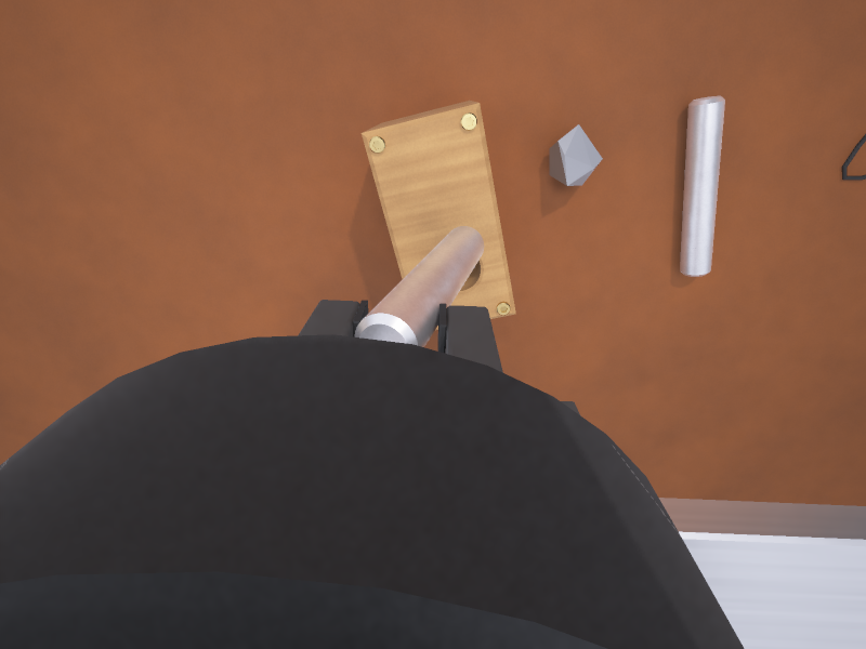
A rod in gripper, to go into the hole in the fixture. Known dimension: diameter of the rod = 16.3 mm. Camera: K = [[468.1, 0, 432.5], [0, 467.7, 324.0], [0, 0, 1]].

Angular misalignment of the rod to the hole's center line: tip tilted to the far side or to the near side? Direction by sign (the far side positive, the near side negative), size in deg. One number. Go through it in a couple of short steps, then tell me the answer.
Tip at (465, 244)
50 mm back along its center line: (433, 284)
If it were straight, that would be at (472, 290)
The difference has a component of 8.5 px to the near side
At about 2.91 px/mm, that's 8.5 / 2.91 = 2.9 mm
Its tail end leans asin(2.9 / 50) = 3° that way, so its tip points to the far side
Answer: 3
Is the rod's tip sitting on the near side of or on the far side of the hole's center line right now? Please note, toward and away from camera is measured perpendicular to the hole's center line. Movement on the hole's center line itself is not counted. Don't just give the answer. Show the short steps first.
Tip at (465, 244), hole at (458, 271)
Gap along the axis ≈ 11.1 mm
Pushed straight in, it lands at (464, 237)
Its miss has a component of 32.8 px to the near side
Scale that way ≈ 2.17 px/mm
Offset = 32.8 / 2.17 = 15.1 mm
Answer: Near side
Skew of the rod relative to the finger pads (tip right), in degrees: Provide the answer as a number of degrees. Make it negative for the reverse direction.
15
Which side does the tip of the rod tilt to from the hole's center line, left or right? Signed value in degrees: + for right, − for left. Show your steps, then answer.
Tip at (465, 244)
50 mm back along its center line: (433, 284)
If it were straight, that would be at (472, 290)
The difference has a component of 38.2 px left
At about 3.14 px/mm, that's 38.2 / 3.14 = 12.2 mm
Its tail end leans asin(12.2 / 50) = 14° that way, so its tip points right
Answer: 14
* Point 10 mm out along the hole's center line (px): (458, 278)
